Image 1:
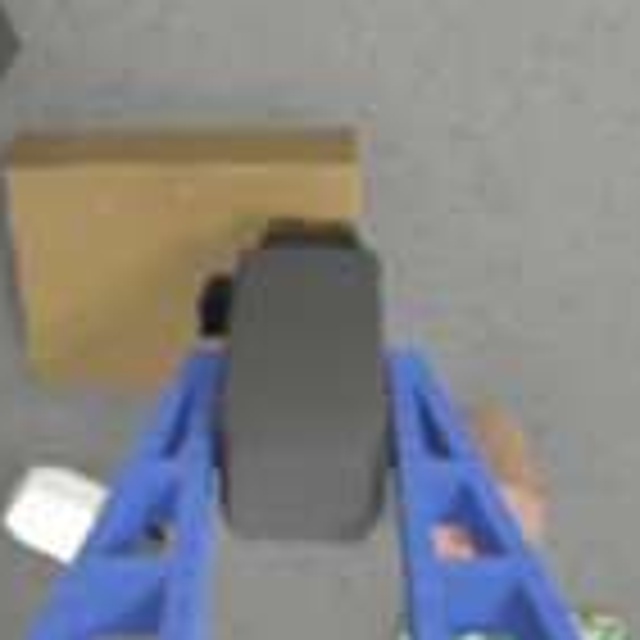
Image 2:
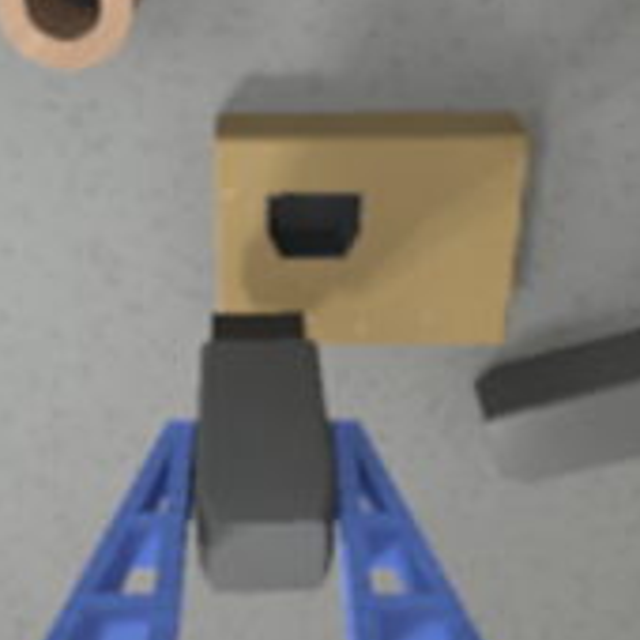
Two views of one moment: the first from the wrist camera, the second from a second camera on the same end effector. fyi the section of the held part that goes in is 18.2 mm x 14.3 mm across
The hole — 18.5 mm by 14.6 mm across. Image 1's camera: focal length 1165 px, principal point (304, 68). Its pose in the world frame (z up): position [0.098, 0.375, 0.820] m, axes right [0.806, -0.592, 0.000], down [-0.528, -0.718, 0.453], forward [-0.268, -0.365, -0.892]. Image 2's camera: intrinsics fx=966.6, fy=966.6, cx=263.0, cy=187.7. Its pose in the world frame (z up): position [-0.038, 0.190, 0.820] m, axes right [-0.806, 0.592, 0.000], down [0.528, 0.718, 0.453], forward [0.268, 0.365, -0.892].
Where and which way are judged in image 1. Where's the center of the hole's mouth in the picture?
(248, 306)
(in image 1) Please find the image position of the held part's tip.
(310, 255)
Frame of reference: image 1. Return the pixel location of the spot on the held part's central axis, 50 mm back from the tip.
(300, 477)
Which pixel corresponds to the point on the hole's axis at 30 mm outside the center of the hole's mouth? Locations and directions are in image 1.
(240, 426)
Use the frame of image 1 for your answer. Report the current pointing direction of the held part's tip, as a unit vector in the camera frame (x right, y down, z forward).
[0.03, -0.42, 0.91]
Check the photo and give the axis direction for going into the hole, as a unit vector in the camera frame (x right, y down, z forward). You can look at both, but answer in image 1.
[0.00, -0.45, 0.89]
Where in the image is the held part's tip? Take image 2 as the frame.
(257, 340)
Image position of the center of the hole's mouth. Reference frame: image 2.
(313, 226)
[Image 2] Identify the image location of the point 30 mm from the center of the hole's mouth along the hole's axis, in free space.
(321, 311)
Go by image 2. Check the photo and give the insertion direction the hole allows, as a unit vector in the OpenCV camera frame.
[0.00, -0.45, 0.89]
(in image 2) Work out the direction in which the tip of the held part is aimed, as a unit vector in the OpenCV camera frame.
[-0.03, -0.48, 0.87]
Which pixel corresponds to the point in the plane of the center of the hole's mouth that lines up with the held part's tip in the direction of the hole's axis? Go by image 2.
(258, 308)
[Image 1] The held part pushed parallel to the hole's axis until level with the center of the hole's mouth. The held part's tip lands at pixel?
(310, 216)
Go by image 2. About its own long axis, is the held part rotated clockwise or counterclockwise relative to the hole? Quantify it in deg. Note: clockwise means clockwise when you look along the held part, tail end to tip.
0°
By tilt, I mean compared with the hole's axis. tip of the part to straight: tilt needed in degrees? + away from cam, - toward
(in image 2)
+2°
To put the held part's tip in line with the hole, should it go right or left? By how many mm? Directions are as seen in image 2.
Right, 12.1 mm
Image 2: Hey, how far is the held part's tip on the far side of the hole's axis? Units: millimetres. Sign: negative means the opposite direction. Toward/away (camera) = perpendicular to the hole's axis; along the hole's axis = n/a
+19.2
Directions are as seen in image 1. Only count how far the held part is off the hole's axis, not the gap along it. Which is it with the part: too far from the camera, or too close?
Too close to the camera, 20.1 mm.
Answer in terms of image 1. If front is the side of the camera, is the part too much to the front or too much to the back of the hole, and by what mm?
Too much to the front, 20.1 mm.
